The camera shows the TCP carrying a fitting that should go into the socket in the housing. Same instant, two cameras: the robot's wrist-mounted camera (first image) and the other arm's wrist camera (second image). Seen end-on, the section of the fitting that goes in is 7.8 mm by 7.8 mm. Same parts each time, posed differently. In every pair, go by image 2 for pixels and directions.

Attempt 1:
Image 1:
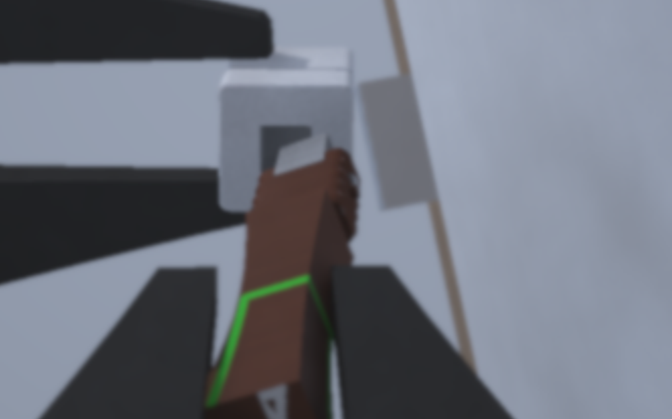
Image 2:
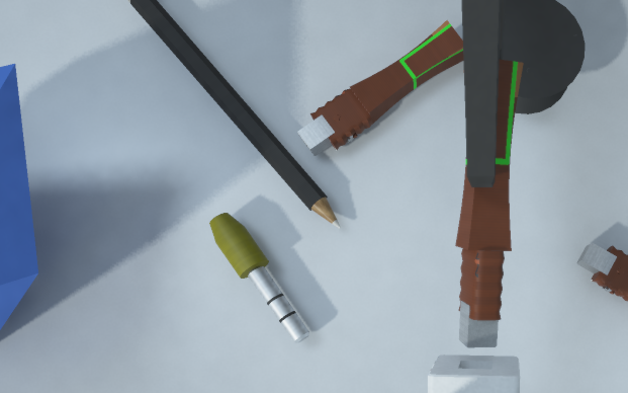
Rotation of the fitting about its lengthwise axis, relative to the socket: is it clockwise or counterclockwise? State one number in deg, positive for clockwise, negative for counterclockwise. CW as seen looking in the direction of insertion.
-21
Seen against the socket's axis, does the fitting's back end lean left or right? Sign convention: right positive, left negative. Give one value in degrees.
3
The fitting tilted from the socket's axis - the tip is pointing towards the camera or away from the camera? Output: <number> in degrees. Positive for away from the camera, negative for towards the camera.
2
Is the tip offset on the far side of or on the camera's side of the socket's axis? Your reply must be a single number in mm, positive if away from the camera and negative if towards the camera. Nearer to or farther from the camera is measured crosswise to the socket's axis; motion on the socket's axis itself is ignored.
4.5
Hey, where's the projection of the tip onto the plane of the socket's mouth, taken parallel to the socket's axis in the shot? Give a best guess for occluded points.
(477, 360)
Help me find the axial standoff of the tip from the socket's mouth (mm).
4.4 mm

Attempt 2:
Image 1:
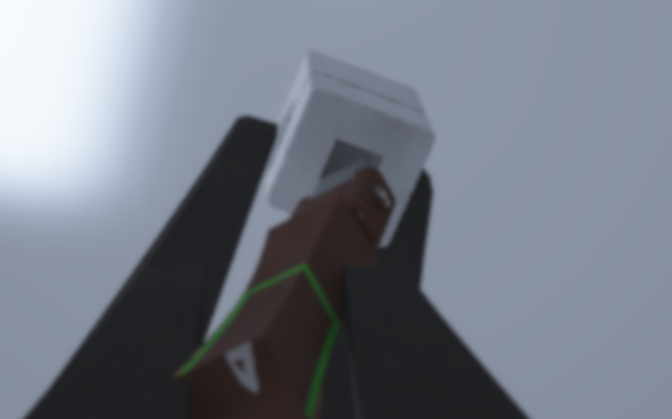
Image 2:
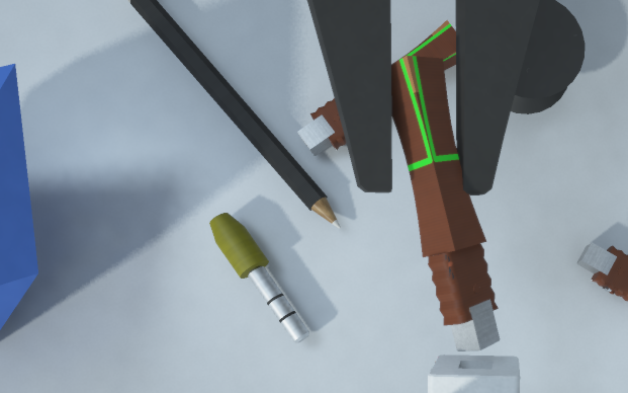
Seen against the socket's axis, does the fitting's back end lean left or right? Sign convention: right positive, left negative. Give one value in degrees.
-14
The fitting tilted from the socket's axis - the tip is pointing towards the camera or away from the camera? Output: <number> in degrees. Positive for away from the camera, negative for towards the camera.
1
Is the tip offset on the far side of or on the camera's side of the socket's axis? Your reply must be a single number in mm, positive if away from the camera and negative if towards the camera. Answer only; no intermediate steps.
-1.2
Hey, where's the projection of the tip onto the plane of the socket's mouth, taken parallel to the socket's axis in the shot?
(478, 365)
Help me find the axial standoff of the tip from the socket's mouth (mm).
4.9 mm

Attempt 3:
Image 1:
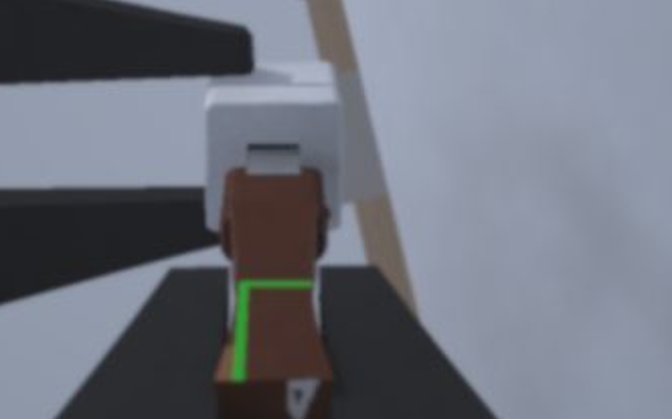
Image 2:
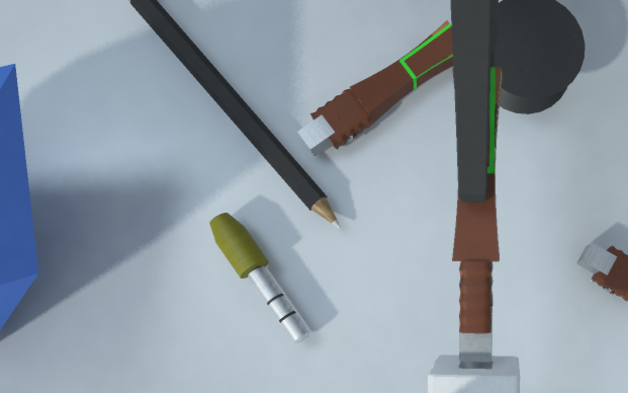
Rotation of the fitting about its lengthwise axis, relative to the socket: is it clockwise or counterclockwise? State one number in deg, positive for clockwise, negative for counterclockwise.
0
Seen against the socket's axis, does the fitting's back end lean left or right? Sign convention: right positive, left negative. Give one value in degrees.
0
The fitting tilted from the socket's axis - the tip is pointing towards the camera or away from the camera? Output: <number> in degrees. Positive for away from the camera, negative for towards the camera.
0
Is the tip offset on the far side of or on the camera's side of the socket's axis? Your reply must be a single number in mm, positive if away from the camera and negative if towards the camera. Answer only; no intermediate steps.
0.0
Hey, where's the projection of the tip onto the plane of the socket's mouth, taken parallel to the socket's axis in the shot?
(476, 364)
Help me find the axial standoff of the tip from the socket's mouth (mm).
1.6 mm

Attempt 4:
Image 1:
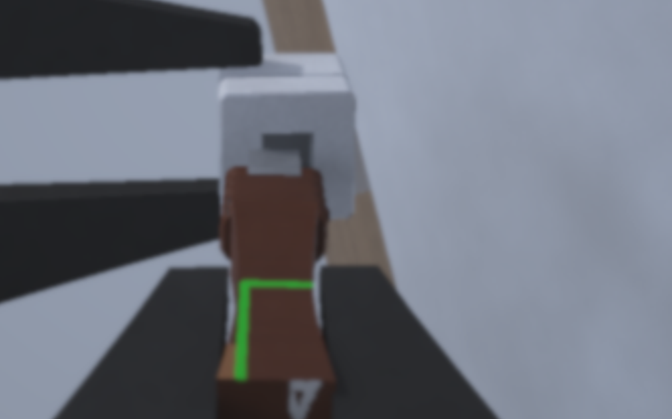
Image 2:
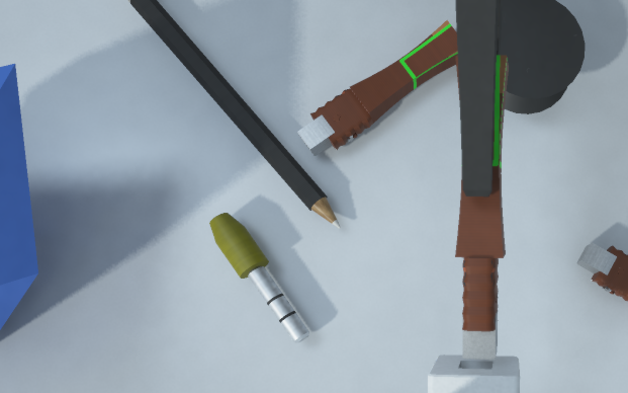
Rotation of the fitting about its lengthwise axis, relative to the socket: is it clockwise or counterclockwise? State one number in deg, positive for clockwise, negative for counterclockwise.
2
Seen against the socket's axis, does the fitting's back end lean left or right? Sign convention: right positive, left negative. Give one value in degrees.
0
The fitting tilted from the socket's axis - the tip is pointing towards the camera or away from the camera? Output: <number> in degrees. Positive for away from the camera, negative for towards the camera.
2
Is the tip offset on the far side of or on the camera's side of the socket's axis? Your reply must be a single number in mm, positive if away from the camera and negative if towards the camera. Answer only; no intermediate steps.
-2.4
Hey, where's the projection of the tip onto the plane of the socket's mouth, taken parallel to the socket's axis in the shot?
(480, 367)
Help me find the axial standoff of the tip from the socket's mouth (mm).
2.9 mm

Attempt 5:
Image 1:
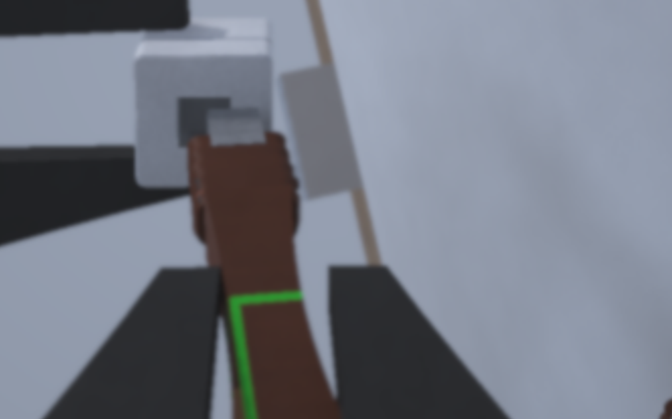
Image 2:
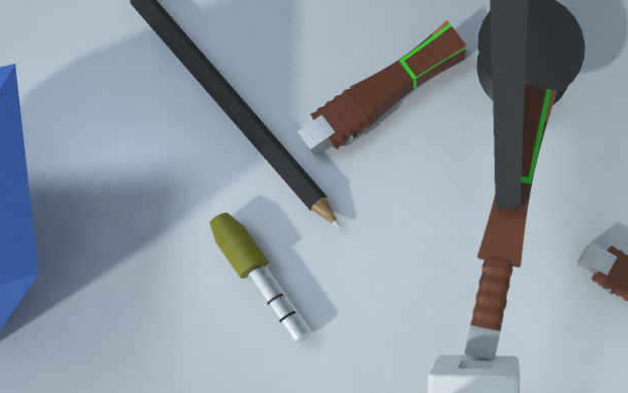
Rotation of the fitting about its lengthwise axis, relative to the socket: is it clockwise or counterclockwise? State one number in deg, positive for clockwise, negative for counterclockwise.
0
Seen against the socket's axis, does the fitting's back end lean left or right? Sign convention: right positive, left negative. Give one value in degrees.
11
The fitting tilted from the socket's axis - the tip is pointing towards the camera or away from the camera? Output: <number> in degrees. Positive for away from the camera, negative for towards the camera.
-6
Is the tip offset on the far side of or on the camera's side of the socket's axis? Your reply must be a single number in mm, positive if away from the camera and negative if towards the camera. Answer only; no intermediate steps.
4.5
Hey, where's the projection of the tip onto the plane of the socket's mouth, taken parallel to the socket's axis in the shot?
(479, 360)
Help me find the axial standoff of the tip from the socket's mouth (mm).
1.3 mm

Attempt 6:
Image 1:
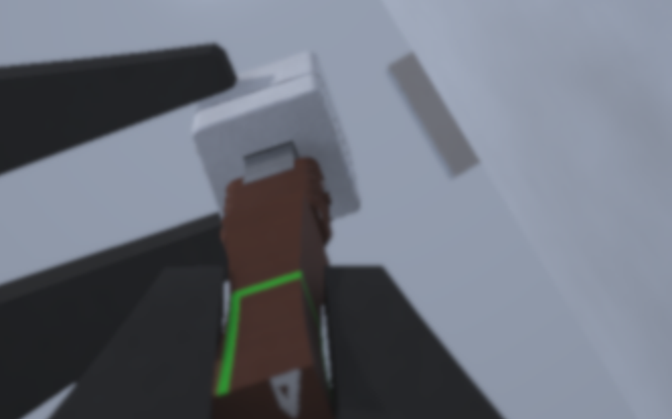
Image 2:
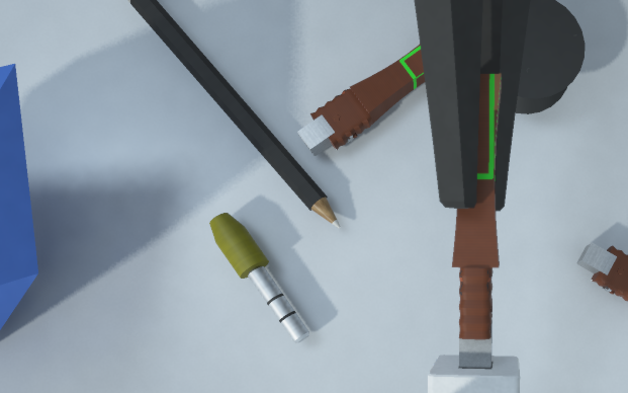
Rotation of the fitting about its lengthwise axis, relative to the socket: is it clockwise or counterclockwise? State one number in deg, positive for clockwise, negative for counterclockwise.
0
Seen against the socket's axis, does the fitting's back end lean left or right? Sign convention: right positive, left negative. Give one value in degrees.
0
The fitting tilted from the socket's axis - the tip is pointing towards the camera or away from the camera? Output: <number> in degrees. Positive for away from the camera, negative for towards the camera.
0
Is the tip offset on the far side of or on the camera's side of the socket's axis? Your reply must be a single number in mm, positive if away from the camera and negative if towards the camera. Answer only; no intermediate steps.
0.1
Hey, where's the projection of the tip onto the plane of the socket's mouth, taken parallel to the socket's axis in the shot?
(476, 364)
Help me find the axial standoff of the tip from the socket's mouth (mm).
0.2 mm
